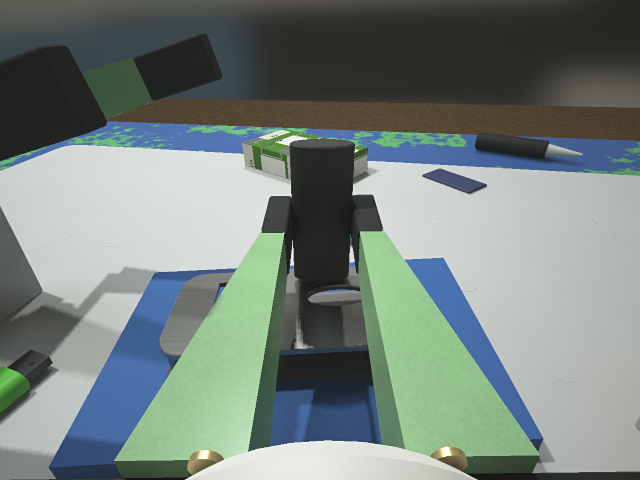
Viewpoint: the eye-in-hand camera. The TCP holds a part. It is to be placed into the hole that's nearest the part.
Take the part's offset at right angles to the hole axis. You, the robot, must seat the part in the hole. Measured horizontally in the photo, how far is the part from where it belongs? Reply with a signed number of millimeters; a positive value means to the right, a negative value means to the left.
-7.2 mm
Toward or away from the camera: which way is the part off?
Away from the camera
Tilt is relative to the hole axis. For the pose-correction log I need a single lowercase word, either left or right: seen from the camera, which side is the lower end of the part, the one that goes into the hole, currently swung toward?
left
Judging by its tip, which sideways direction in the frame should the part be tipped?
Right
